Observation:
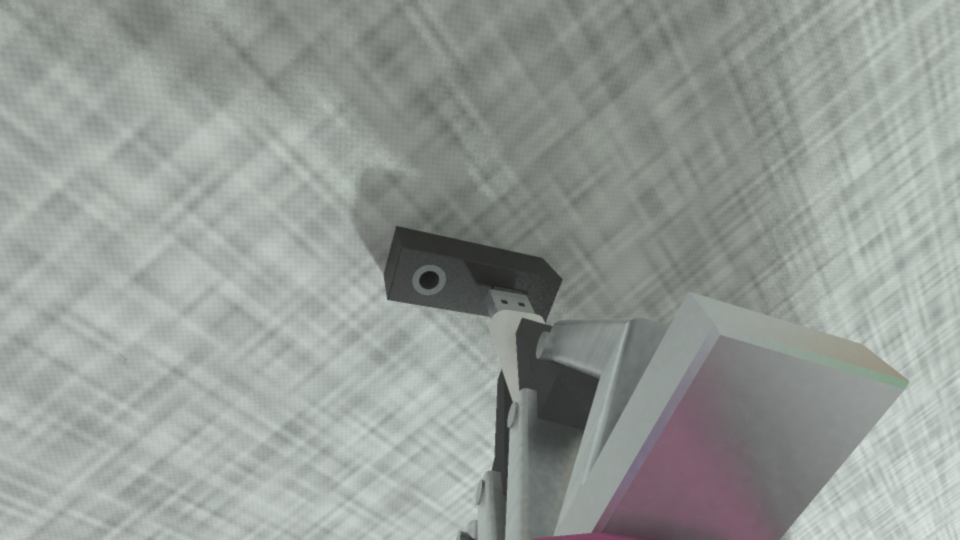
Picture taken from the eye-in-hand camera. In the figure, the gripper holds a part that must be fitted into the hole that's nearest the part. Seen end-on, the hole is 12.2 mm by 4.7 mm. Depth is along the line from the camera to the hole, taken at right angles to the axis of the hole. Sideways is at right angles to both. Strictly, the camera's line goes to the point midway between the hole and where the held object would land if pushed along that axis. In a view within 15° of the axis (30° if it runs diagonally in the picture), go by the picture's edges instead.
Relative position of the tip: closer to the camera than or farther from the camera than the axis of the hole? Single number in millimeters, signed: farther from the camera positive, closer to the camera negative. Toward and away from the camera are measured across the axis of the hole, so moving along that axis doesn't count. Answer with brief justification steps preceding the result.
Tip at (505, 297), hole at (508, 294)
Gap along the axis ≈ 3.9 mm
Pushed straight in, it lands at (501, 292)
Its miss has a component of 5.4 px closer to the camera
Scale that way ≈ 2.82 px/mm
Offset = 5.4 / 2.82 = 1.9 mm
=> -1.9

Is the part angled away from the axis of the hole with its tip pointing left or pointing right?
right

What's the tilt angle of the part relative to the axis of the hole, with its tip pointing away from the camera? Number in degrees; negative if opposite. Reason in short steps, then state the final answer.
If it were straight, the part would be seen about 32° from end-on
It's seen about 39° from end-on
Its back end leans 39 - 32 = 7° farther from the camera, so its tip points closer to the camera
=> -7

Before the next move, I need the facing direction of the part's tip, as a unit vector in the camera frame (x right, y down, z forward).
[-0.20, -0.53, 0.82]

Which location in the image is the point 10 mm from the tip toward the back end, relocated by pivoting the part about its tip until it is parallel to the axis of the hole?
(516, 314)

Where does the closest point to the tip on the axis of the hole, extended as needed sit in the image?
(511, 300)
